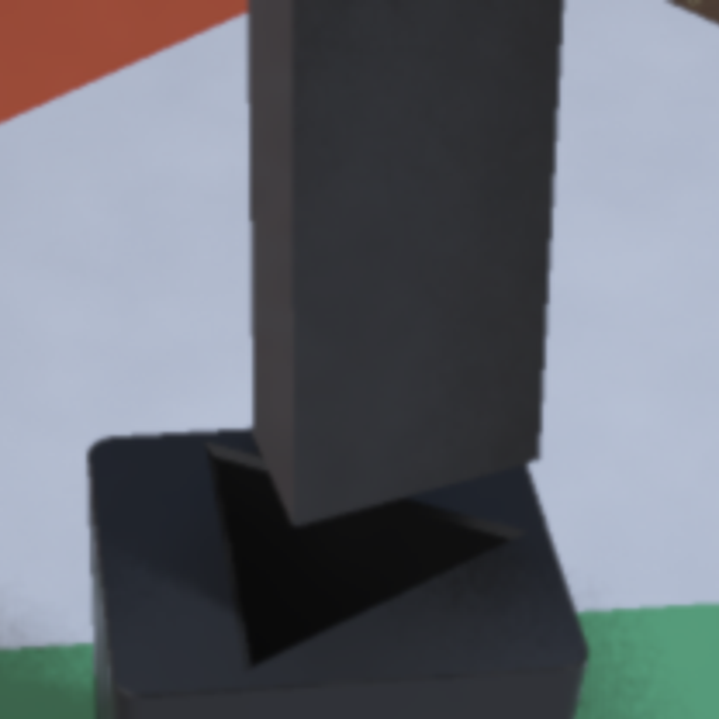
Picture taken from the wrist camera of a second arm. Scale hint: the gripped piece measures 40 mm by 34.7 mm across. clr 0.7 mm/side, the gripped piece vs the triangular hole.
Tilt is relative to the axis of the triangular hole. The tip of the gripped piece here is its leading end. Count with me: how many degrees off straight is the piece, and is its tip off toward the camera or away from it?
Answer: 21 degrees, toward the camera.
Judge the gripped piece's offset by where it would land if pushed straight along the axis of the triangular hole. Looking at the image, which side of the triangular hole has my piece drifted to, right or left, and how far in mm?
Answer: Right, 4 mm
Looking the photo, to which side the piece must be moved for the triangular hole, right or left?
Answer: Left
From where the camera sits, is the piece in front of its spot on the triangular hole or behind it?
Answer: behind
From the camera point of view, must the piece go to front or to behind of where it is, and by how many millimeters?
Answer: To front, 6 mm
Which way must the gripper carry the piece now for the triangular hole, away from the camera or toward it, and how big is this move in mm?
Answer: Toward the camera, 6 mm.
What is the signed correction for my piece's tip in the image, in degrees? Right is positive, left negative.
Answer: -4°
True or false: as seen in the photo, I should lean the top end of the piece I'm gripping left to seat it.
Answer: False
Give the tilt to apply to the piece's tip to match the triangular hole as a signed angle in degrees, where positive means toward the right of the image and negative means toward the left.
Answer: -4°
